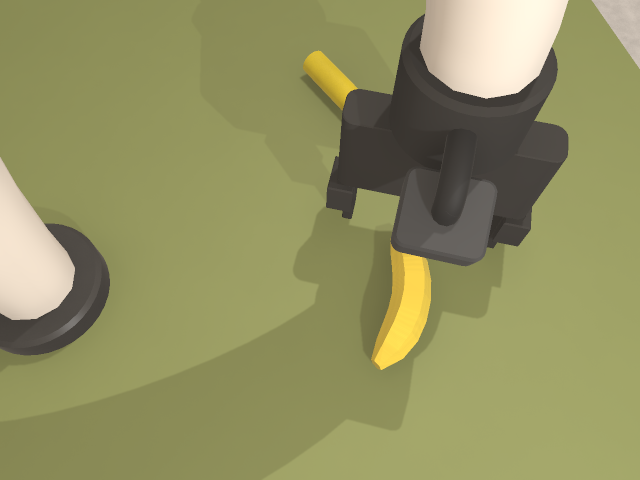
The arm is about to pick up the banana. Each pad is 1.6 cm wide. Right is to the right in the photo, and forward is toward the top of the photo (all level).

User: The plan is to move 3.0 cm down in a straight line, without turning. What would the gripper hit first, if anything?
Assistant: The table
